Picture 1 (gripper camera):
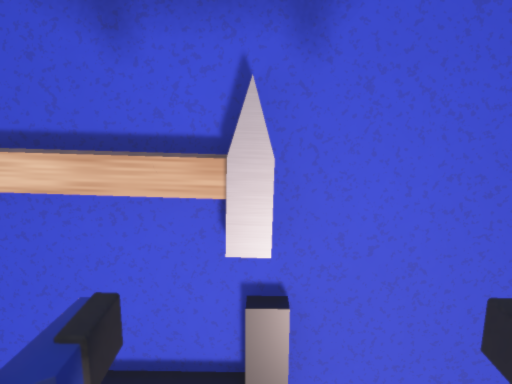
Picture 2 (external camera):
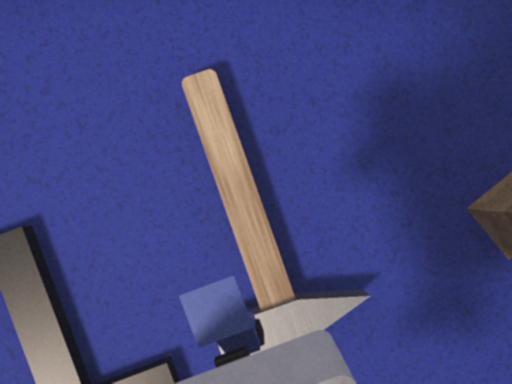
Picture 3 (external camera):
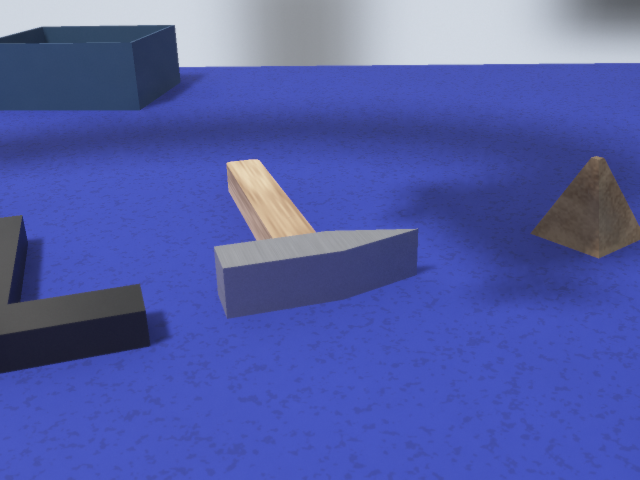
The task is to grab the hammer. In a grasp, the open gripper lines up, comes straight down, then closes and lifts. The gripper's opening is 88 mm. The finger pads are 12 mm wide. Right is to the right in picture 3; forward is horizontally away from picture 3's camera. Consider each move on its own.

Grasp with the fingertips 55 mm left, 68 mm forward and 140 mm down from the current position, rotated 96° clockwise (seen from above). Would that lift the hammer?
No

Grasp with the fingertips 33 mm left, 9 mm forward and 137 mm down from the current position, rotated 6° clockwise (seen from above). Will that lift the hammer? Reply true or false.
true

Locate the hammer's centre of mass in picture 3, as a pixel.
(299, 262)

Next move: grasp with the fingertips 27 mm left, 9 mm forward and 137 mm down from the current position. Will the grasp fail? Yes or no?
No

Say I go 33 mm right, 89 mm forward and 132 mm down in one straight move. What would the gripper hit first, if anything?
The hammer

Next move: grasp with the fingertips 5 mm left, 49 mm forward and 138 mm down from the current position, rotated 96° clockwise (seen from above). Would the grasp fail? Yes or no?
No

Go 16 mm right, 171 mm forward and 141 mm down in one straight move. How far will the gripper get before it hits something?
All the way
